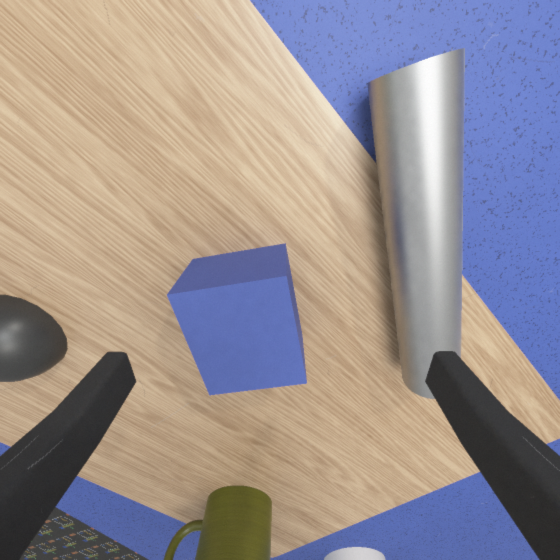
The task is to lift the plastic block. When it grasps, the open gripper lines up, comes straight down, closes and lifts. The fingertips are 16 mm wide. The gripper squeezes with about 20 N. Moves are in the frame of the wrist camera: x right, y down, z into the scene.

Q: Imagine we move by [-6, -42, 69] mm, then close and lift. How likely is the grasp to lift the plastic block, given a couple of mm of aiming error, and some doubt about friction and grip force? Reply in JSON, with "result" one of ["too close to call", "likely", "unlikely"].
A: {"result": "too close to call"}

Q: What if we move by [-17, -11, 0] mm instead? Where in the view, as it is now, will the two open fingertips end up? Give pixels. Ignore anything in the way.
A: [84, 338] and [380, 337]
